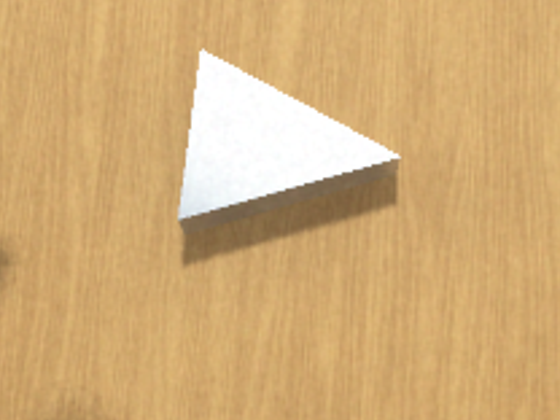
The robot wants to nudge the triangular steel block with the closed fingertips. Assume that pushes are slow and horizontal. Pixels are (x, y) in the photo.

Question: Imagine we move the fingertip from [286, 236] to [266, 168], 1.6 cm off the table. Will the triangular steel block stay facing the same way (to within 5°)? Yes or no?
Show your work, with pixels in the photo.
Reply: In the photo, it goes mostly up.
The center of mass is at [261, 150]. Projected to the push's height, it's at [260, 146].
The push's line passes through the center of mass.
Pushing up, through the center of mass, slides it with almost no turn.
Answer: Yes
